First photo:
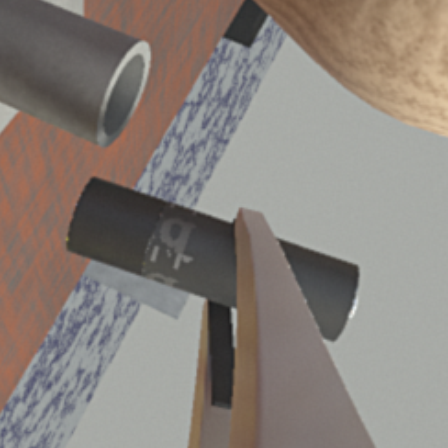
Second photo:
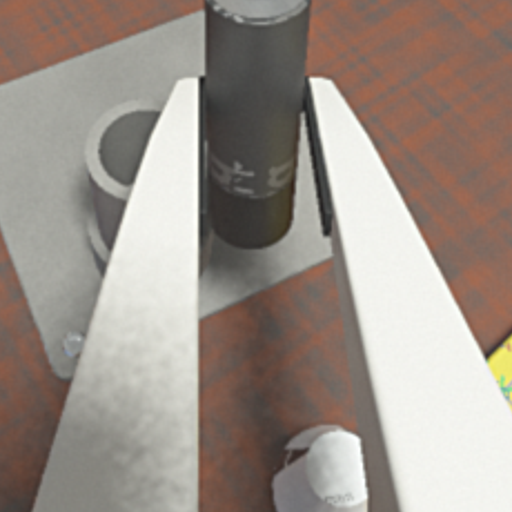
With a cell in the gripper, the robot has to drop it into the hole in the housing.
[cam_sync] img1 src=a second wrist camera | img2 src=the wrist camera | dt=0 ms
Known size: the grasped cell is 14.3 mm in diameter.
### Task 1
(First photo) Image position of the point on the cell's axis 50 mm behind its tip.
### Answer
[346, 303]
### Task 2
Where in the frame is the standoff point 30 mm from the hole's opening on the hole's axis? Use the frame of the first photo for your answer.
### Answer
[274, 159]
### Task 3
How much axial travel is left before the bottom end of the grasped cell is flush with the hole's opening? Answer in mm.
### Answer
2 mm
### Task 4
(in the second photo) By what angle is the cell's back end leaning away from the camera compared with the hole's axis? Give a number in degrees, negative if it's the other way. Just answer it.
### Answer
9
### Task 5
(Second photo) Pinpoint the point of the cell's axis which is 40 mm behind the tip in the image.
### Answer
[256, 40]
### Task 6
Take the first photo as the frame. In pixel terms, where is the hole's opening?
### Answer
[124, 95]
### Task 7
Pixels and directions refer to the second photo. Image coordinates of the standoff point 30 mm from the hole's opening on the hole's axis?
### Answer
[134, 47]
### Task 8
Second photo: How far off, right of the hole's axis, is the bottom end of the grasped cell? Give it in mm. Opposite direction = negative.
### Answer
18
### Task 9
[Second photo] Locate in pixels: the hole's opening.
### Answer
[143, 148]
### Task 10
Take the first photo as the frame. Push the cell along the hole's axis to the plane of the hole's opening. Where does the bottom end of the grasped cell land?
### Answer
[68, 208]
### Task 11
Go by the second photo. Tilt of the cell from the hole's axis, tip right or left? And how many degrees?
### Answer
Right, 1 degree
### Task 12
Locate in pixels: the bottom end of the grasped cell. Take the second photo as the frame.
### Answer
[250, 214]
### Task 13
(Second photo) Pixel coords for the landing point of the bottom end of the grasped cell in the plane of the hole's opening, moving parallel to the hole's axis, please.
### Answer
[250, 220]
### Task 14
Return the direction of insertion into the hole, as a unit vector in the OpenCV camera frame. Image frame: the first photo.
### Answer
[-0.90, -0.40, 0.18]
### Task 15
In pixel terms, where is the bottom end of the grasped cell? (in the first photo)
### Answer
[79, 213]
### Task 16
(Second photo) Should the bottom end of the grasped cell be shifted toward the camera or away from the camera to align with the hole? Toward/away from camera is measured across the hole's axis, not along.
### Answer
Away
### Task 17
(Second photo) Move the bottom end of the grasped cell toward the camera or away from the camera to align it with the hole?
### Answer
Away
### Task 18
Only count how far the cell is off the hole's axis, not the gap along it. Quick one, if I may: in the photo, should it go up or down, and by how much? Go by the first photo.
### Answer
Up, 23 mm
